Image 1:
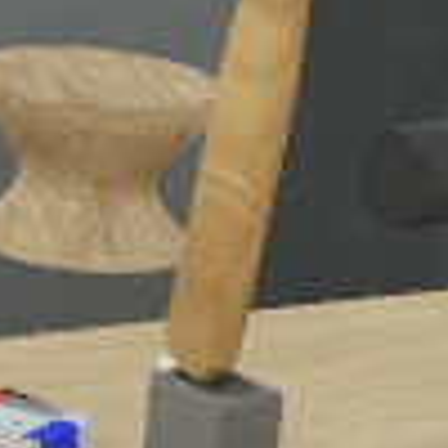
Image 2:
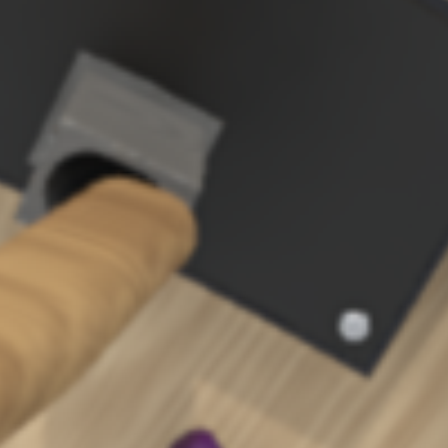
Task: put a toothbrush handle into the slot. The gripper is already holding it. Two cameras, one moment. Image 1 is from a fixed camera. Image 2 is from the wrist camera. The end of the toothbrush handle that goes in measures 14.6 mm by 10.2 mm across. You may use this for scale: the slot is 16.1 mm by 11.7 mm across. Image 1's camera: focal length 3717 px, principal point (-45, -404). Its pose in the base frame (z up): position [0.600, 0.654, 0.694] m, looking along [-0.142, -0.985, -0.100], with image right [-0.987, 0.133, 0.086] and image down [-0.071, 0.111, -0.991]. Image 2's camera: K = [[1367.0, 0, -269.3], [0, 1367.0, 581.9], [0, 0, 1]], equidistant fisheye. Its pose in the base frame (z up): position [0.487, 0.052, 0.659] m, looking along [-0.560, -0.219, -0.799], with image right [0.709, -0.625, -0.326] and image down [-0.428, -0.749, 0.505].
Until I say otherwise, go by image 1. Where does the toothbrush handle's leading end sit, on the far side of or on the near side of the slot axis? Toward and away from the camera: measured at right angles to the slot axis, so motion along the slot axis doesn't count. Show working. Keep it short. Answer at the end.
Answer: Image 1: leading end at (196, 368), slot at (217, 381)
Image 2: leading end at (143, 219), slot at (105, 204)
Let g be the gap along the axis, d the offset away from image 1's camera, and s the offset to the right in image 1
s ≈ -3.8 mm
In image 1 it looks 1.8 mm out along the axis: 0.96 g + 0.3 d = 1.8
In image 2 it looks 0.4 mm out along the axis: 0.27 g + 0.75 d + 0.6 s = 0.4
Solving: g = 0.9 mm, d = 3.3 mm
=> Far side
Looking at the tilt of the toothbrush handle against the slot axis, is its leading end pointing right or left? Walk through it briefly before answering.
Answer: Leading end at (196, 368)
50 mm back along its center line: (251, 111)
If it were straight, that would be at (222, 95)
The difference has a component of 30.4 px right
At about 5.68 px/mm, that's 30.4 / 5.68 = 5.4 mm
Its tail end leans asin(5.4 / 50) = 6° that way, so its leading end points left
=> Left
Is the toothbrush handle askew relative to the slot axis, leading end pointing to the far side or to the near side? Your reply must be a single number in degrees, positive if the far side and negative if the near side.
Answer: 8
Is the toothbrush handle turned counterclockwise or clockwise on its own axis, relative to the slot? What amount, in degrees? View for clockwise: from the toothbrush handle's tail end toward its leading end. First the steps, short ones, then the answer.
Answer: Across its leading end, its midline runs from (178, 358) to (215, 378)
Matched to the slot, that would run from (181, 357) to (211, 379)
So it's rolled about 12° counterclockwise
=> Counterclockwise, 12°
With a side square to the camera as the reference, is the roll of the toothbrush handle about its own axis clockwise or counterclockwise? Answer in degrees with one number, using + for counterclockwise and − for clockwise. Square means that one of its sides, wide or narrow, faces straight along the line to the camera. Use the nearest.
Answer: -34
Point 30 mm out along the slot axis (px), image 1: (232, 217)
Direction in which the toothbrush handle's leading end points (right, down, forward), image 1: [-0.18, 0.95, 0.24]
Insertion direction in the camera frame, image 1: [-0.09, 0.99, 0.10]
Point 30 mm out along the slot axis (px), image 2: (82, 278)
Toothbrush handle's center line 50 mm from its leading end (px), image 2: (30, 316)
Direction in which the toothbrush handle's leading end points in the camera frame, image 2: [0.47, -0.41, 0.78]
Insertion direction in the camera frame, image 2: [0.33, -0.51, 0.80]
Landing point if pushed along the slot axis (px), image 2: (144, 217)
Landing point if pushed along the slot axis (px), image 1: (196, 373)
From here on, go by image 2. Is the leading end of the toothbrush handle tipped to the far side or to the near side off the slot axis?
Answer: Far side
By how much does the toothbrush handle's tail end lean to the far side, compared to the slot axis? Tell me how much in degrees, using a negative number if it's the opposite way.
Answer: -3
